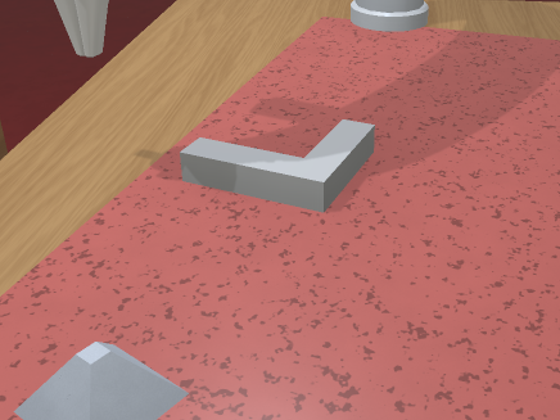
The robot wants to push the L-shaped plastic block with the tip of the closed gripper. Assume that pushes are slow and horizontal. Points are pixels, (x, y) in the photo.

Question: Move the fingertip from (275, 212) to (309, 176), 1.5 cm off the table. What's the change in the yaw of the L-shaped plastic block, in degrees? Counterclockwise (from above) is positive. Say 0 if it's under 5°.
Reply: 14
